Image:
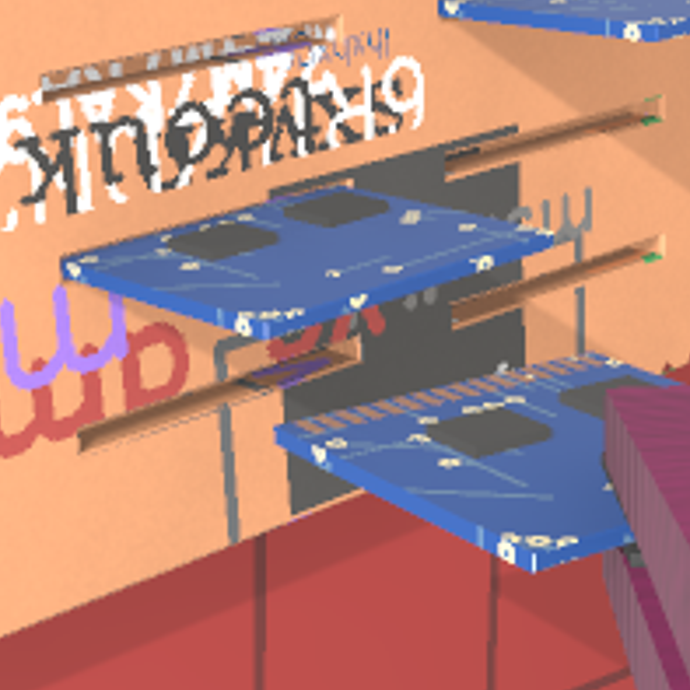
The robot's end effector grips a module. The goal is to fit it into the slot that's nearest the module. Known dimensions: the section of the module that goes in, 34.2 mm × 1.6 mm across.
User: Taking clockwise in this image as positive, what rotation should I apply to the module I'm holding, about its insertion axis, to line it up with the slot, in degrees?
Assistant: -3°

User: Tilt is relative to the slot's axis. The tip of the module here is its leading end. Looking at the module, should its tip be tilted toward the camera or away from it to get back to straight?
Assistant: toward

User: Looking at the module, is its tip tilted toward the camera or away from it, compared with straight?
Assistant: away

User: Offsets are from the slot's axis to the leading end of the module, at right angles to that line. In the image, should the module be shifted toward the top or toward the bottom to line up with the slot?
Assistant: Toward the bottom

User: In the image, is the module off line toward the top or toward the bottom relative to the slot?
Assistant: Toward the top

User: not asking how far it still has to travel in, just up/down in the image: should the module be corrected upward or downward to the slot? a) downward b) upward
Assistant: a

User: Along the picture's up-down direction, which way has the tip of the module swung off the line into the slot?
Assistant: Upward

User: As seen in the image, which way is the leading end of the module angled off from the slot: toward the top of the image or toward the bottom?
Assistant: top

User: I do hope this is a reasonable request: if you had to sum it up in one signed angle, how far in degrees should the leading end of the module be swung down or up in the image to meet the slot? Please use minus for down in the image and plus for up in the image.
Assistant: -3°

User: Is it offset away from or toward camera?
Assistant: Toward
